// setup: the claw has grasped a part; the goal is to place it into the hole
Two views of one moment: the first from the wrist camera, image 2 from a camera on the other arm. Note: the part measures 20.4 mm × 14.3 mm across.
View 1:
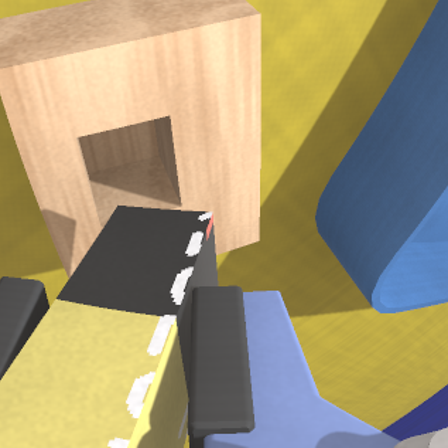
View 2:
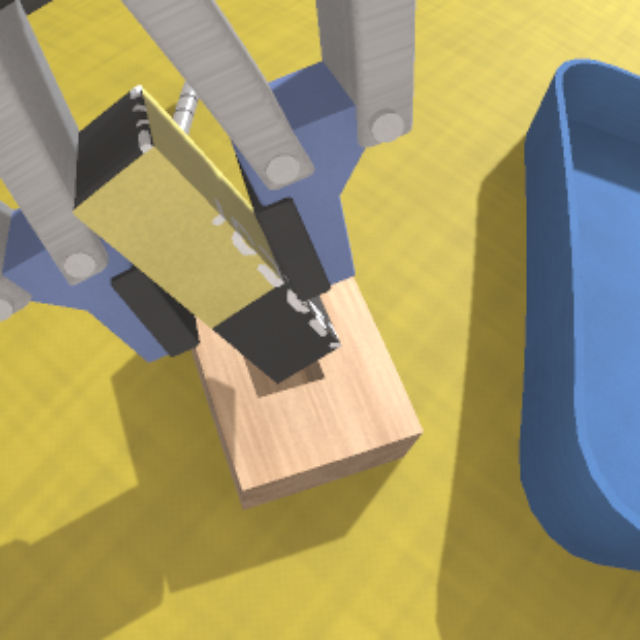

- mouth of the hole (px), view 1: (133, 175)
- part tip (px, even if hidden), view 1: (172, 260)
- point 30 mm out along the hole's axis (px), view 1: (188, 320)
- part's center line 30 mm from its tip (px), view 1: (106, 413)
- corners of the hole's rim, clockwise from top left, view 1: (75, 137), (170, 115), (181, 206), (101, 227)
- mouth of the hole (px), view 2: (275, 345)
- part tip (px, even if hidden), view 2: (296, 328)
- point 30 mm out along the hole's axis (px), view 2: (283, 268)
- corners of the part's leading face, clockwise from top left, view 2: (257, 312), (309, 279), (339, 346), (281, 381)
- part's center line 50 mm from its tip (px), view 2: (128, 162)
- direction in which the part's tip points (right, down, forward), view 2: [0.50, 0.39, 0.77]
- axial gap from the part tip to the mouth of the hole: 15.7 mm
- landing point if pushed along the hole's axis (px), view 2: (290, 363)
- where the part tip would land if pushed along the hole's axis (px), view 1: (146, 194)

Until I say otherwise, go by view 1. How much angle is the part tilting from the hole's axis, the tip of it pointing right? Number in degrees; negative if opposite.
27.4

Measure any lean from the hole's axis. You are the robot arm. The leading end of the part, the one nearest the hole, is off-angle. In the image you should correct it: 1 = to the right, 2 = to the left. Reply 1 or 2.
2

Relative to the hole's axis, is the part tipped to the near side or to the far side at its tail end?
near side

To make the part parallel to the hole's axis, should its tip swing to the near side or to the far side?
near side

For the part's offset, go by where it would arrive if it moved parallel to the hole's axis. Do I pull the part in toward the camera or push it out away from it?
Pull it in toward the camera, 5.3 mm.

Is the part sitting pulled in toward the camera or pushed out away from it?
Pushed out away from the camera, 5.3 mm.

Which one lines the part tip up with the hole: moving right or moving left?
left

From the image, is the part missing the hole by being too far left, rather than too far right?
No
